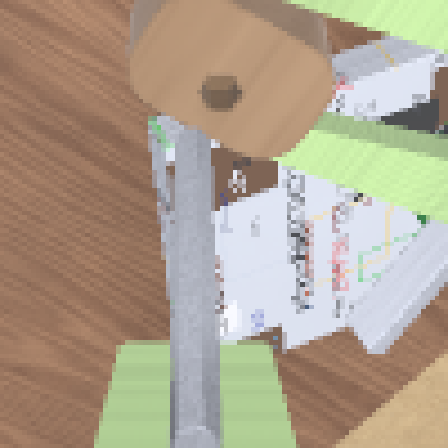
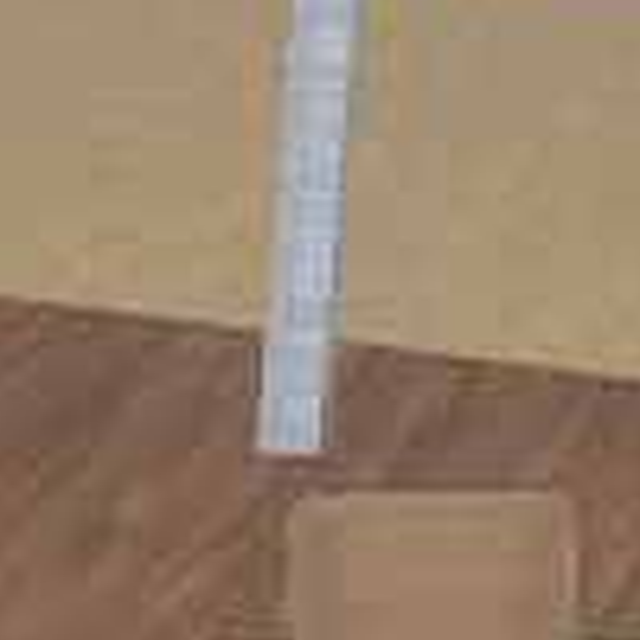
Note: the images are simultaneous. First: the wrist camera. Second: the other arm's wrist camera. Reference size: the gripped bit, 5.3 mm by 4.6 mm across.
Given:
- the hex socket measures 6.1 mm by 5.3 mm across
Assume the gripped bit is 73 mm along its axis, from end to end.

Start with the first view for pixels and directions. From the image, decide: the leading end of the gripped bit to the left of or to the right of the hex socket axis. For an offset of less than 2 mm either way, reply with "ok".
Left
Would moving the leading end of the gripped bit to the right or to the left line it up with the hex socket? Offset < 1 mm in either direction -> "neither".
Right
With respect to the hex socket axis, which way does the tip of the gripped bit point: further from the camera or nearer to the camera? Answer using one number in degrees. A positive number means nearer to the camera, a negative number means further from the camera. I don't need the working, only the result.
-6
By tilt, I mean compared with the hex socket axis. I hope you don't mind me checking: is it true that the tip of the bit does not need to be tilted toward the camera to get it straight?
No
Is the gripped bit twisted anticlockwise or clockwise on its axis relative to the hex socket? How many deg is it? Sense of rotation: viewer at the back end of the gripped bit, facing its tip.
Unclear from this view: somewhere between 3° anticlockwise and 31° anticlockwise. I'd look again from closer, or from another side.
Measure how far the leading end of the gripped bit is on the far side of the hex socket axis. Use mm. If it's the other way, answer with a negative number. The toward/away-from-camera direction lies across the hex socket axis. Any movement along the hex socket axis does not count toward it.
+6.2
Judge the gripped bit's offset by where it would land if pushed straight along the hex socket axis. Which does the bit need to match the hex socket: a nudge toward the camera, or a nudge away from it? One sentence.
It needs a nudge toward the camera.
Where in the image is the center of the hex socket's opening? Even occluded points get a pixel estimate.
(220, 93)
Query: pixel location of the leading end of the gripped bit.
(192, 143)
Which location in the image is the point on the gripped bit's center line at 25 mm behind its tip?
(193, 224)
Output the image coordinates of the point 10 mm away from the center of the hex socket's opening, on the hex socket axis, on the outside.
(221, 128)
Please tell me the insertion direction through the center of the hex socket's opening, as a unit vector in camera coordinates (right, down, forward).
[-0.02, -0.52, 0.85]
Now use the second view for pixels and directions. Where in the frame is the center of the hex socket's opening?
(393, 498)
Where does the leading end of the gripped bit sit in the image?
(291, 455)
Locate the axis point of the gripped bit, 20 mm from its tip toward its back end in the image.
(313, 186)
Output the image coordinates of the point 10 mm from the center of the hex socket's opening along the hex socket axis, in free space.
(391, 361)
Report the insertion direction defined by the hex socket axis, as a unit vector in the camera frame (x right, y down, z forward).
[0.02, 1.00, 0.01]
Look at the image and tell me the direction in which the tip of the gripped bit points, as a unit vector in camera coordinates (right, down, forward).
[-0.08, 1.00, -0.05]
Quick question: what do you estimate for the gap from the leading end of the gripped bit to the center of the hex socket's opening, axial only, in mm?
3.2
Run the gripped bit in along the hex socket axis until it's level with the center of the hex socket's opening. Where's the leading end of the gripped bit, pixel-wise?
(292, 499)
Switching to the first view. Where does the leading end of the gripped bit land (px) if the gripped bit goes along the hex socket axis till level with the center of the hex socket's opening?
(192, 132)
